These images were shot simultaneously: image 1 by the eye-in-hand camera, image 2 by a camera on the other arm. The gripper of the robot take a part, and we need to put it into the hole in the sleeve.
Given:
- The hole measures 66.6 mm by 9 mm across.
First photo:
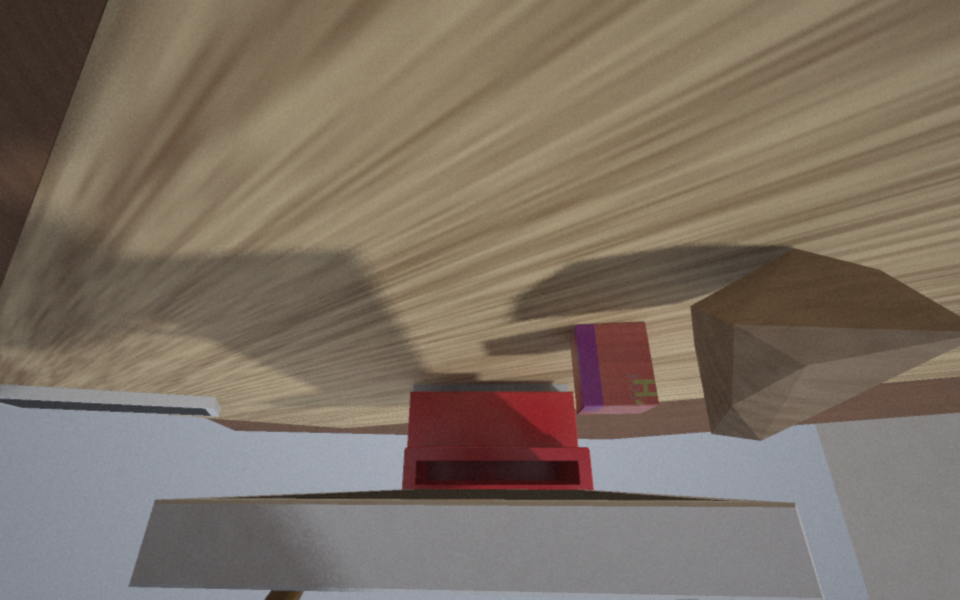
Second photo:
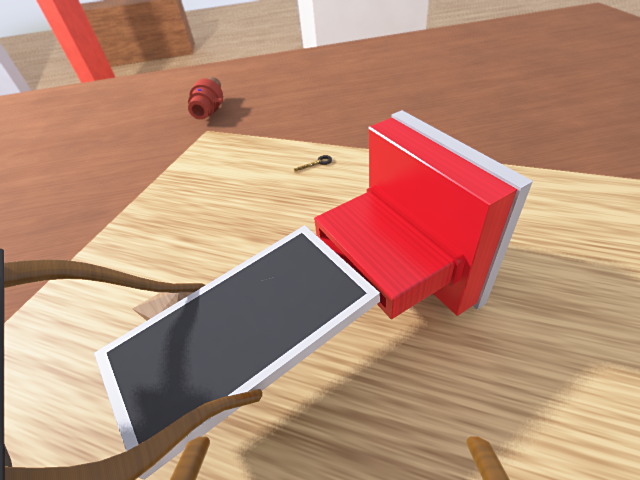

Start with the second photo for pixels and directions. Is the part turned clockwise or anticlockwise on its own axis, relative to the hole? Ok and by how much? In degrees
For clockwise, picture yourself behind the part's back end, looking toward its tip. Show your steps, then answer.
Across its tip, its midline runs from [306, 229] to [380, 296]
Matched to the hole, that would run from [306, 229] to [380, 296]
So it's rolled about 0°
=> 0°

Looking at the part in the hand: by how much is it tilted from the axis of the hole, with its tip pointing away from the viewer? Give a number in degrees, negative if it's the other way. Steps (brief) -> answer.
If it were straight, the part would be seen about 71° from end-on
It's seen about 70° from end-on
Its back end leans 71 - 70 = 1° toward the viewer, so its tip points away from the viewer
=> +1

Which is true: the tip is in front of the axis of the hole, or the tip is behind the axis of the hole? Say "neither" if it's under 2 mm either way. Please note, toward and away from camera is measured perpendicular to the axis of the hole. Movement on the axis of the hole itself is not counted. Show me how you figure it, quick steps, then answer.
Tip at [339, 260], hole at [349, 264]
Gap along the axis ≈ 6.9 mm
Pushed straight in, it lands at [349, 254]
Its miss has a component of 5.2 px toward the viewer
Scale that way ≈ 0.63 px/mm
Offset = 5.2 / 0.63 = 8.3 mm
=> In front

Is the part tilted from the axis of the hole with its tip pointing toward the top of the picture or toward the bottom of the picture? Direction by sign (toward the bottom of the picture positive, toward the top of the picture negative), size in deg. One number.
-5

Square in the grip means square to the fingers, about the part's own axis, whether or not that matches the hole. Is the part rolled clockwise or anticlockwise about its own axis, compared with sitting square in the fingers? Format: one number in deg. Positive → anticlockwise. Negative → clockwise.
0

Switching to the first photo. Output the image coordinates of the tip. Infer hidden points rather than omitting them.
[496, 500]

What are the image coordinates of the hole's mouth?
[497, 472]

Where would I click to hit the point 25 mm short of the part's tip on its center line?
[493, 503]

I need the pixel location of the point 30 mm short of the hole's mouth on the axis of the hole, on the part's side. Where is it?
[502, 474]

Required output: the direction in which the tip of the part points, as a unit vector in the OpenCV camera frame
[0.08, 0.42, 0.90]

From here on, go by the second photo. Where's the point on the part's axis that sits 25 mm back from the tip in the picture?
[302, 284]

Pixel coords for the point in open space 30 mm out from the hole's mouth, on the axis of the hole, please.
[304, 289]

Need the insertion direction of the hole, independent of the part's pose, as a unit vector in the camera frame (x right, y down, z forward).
[0.84, -0.43, 0.33]

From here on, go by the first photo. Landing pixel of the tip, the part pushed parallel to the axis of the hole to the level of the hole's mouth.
[495, 498]

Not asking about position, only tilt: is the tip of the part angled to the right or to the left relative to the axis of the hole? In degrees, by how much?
Right, 5°

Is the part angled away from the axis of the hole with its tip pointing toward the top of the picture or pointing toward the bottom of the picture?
Down

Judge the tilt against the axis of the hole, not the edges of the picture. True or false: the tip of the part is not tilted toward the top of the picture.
True
